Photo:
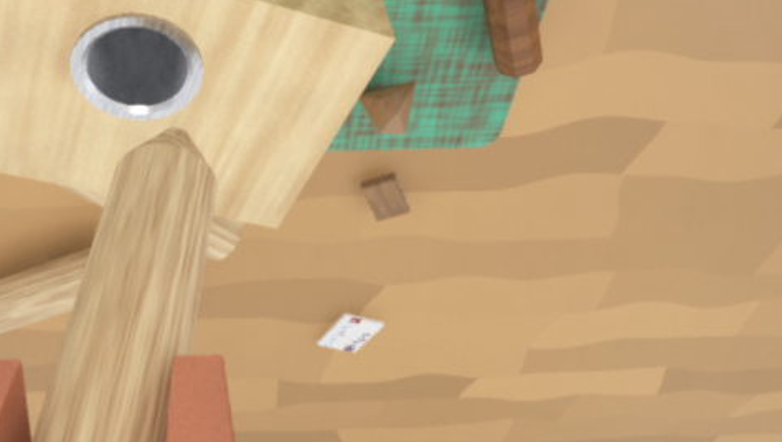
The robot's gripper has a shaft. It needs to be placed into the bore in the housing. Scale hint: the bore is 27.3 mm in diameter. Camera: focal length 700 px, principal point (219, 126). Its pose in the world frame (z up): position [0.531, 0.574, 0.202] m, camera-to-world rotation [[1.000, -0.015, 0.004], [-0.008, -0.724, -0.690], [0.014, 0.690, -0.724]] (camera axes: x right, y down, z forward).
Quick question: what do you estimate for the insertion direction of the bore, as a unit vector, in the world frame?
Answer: [0.00, 0.00, -1.00]
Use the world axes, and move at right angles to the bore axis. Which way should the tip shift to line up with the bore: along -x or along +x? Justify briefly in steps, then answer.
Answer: Move right ≈ -11.6 mm, along [0.99, -0.13, 0.00]
Move to the far side ≈ -6.1 mm, along [-0.13, -0.99, 0.00]
x: -11.6 × 0.99 + -6.1 × -0.13 = -10.7 mm
=> -x
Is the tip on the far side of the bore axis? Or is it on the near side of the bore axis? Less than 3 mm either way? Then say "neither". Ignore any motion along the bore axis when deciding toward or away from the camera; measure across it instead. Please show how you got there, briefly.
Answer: Tip at (176, 137), bore at (137, 72)
Gap along the axis ≈ 17.3 mm
Pushed straight in, it lands at (178, 93)
Its miss has a component of 17.3 px to the far side
Scale that way ≈ 2.82 px/mm
Offset = 17.3 / 2.82 = 6.1 mm
=> Far side
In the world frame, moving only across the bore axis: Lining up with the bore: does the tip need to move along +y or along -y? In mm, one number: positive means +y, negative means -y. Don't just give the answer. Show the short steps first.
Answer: Move right ≈ -11.6 mm, along [0.99, -0.13, 0.00]
Move to the far side ≈ -6.1 mm, along [-0.13, -0.99, 0.00]
y: -11.6 × -0.13 + -6.1 × -0.99 = 7.5 mm
=> 7.5
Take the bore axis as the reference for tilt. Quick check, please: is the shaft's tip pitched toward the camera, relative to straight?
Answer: Yes
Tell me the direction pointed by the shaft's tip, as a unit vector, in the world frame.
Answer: [0.14, 0.02, -0.99]
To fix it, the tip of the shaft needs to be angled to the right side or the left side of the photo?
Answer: It needs to be angled to the left side.
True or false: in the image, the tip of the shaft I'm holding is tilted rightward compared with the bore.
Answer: True
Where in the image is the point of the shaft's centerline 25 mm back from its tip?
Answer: (158, 213)
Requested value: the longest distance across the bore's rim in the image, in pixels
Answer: 103
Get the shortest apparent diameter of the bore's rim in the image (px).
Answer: 79
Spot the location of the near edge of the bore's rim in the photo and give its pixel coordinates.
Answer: (139, 30)
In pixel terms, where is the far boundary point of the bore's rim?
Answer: (135, 109)
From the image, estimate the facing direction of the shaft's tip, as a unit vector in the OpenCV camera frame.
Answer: [0.12, -0.70, 0.71]
